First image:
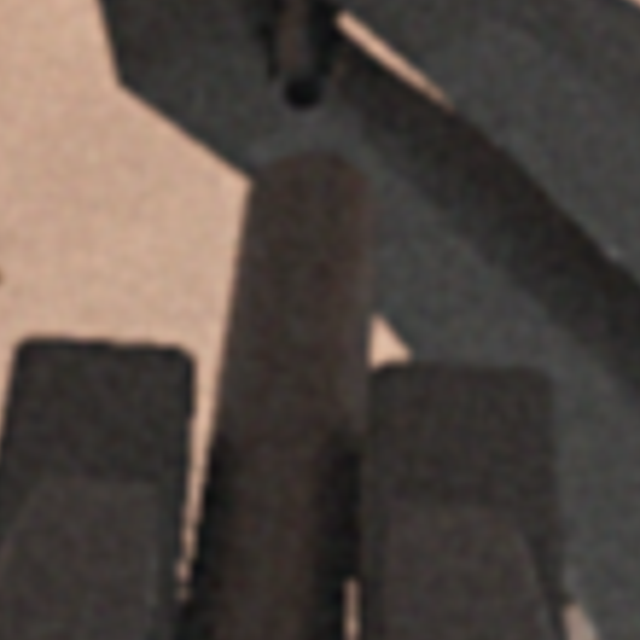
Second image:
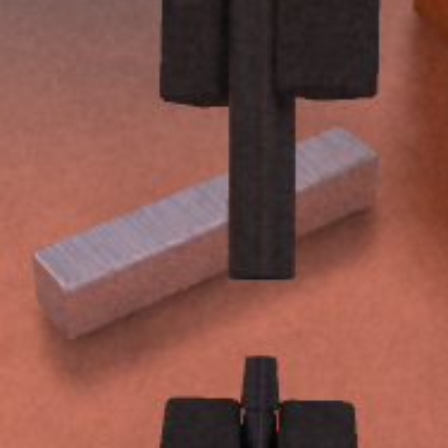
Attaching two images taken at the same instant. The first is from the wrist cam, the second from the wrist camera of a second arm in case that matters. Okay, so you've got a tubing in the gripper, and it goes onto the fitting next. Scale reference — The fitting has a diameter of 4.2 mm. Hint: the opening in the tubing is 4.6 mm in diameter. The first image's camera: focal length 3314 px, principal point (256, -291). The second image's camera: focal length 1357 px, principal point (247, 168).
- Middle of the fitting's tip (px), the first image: (302, 94)
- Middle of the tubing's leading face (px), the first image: (313, 209)
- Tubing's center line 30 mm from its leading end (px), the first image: (266, 606)
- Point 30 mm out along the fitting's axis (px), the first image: (278, 460)
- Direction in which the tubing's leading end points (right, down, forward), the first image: [0.08, -0.40, 0.91]
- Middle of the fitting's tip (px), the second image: (261, 356)
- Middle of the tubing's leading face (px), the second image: (261, 279)
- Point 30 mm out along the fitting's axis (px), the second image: (267, 71)
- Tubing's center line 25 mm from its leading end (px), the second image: (262, 41)
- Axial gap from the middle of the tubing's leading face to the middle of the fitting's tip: 8.1 mm
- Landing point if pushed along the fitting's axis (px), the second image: (259, 358)
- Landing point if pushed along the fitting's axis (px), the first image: (318, 121)
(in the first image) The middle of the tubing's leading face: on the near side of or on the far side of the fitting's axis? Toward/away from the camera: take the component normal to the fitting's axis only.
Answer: Far side
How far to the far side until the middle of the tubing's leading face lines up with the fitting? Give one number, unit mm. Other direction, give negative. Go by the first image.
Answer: -1.5
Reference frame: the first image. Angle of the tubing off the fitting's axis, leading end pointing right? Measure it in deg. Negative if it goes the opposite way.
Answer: 2
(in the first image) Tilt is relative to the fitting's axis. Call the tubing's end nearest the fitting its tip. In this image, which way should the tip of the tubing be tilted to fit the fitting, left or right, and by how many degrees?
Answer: Left, 2 degrees
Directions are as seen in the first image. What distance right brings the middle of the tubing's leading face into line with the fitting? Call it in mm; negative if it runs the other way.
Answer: -0.9
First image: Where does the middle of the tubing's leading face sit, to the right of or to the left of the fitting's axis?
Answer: Right
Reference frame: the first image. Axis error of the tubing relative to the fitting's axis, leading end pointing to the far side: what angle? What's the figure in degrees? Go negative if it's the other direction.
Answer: 1
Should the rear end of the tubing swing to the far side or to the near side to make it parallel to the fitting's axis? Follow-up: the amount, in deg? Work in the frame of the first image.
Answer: Far side, 1°
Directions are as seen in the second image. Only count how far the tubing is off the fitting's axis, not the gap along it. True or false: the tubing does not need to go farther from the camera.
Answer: False
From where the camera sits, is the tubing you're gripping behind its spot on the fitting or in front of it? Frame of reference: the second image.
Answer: In front
